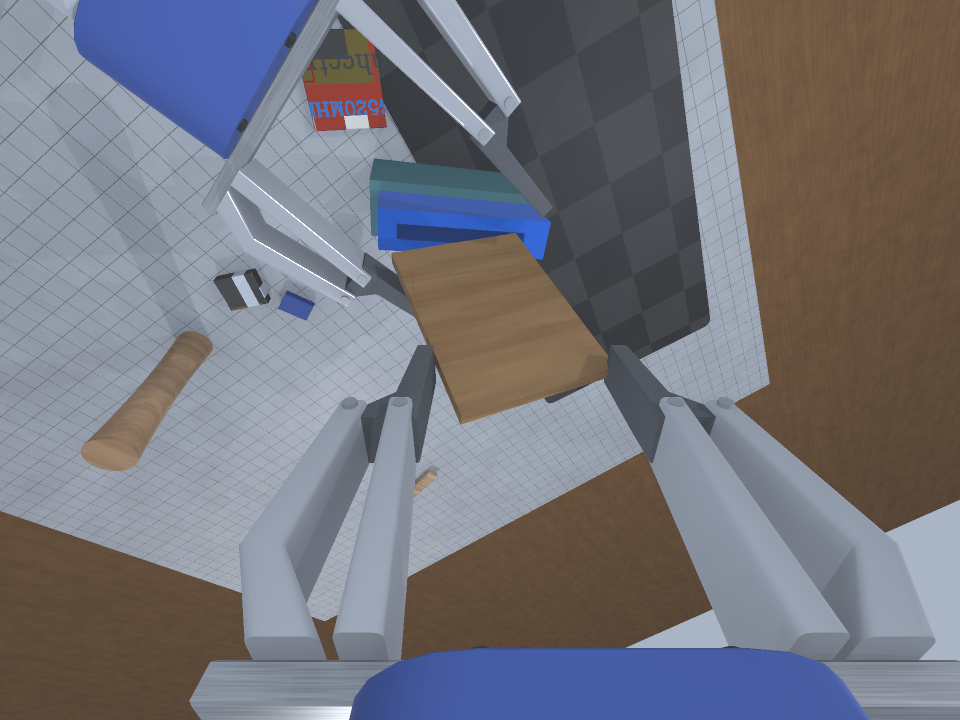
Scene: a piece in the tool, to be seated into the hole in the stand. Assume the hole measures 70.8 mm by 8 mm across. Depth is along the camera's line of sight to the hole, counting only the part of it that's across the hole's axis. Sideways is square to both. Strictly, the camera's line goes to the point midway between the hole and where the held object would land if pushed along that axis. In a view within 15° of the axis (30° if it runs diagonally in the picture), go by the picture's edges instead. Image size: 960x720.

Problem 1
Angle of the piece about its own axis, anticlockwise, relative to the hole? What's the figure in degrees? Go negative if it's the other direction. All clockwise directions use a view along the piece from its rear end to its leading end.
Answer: 7
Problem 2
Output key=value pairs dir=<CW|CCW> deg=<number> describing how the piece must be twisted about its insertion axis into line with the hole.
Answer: dir=CW deg=7
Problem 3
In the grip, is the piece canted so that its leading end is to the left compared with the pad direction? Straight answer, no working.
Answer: yes
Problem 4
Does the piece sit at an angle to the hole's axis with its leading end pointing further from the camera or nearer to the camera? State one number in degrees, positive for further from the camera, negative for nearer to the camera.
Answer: -22
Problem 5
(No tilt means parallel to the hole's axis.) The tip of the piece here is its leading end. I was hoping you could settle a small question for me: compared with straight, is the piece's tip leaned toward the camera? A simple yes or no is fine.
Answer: Yes
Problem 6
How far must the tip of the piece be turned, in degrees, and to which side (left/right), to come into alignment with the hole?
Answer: 4 degrees, right
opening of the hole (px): (462, 236)
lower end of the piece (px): (456, 247)
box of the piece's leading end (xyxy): [391, 232, 515, 263]
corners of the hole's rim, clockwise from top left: (396, 224), (524, 233), (522, 247), (396, 239)
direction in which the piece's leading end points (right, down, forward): [-0.38, -0.75, 0.54]
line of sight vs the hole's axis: 19°
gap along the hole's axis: 1.05 cm
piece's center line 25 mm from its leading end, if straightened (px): (463, 264)
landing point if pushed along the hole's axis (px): (453, 241)
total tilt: 22°
